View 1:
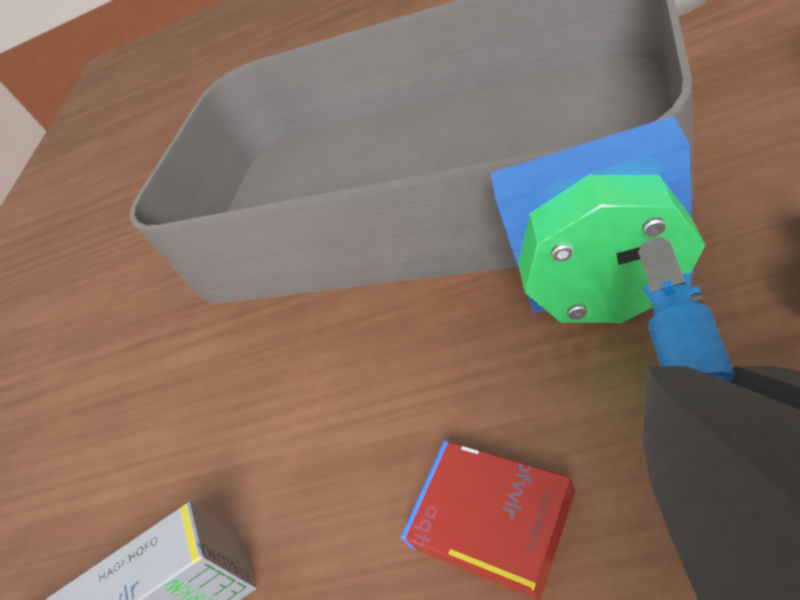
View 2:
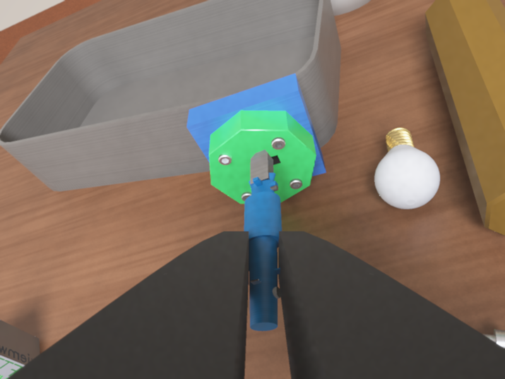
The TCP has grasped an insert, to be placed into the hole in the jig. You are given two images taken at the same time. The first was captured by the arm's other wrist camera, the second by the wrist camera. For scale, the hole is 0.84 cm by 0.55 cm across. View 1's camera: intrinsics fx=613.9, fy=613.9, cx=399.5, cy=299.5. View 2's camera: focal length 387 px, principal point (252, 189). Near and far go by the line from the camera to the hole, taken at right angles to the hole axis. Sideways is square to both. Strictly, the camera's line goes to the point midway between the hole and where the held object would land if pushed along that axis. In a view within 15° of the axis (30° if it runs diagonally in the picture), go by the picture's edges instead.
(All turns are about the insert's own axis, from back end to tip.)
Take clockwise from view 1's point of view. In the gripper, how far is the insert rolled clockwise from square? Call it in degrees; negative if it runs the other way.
-29
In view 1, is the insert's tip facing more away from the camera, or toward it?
away
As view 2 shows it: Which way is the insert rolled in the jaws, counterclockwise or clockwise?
counterclockwise
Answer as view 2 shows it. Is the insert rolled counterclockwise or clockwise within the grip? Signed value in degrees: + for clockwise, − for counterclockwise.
-29
